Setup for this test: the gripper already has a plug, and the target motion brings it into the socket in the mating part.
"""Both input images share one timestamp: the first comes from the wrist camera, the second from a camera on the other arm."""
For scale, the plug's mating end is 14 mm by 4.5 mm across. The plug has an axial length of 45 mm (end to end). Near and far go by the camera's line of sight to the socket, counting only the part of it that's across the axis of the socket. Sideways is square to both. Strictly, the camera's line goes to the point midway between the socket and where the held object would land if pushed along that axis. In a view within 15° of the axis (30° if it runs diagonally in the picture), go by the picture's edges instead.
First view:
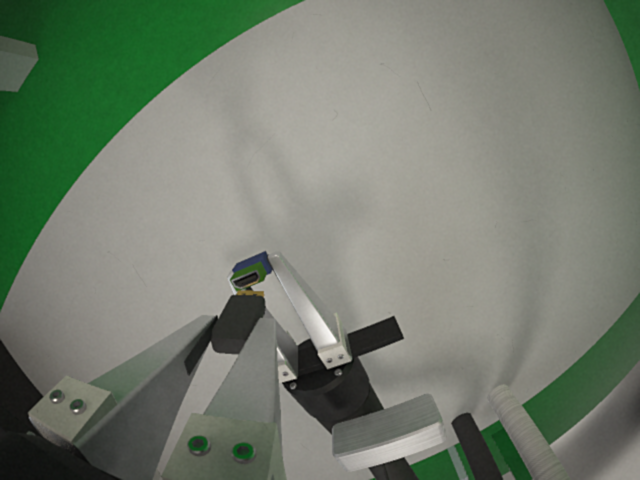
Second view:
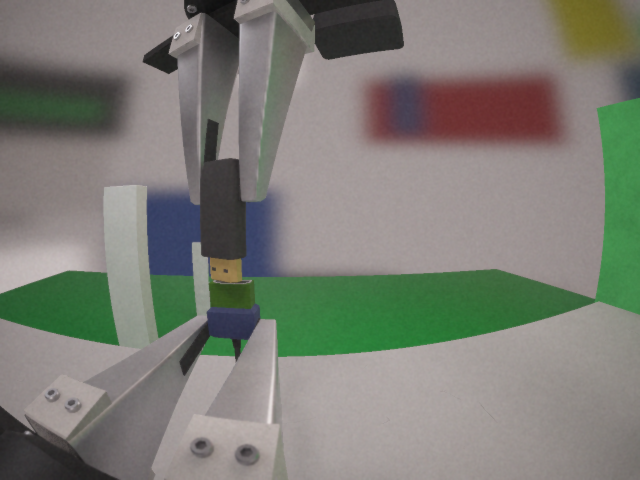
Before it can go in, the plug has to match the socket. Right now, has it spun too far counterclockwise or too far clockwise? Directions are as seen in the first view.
clockwise
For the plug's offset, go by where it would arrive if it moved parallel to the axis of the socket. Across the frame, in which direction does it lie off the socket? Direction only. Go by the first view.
right
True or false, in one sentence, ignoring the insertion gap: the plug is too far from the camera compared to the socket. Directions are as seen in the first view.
True, it is too far from the camera.
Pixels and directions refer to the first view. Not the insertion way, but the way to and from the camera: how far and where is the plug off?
4.8 mm too far from the camera
